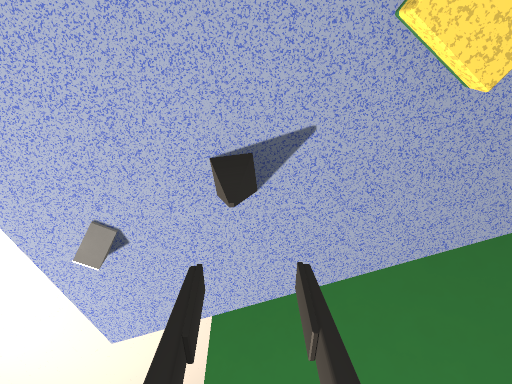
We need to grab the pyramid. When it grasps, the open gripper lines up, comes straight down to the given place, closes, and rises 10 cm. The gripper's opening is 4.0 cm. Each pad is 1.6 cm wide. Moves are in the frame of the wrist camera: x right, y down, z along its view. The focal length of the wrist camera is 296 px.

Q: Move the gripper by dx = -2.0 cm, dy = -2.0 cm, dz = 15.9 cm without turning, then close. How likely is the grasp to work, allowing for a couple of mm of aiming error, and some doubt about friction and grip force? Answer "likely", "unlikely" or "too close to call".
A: unlikely
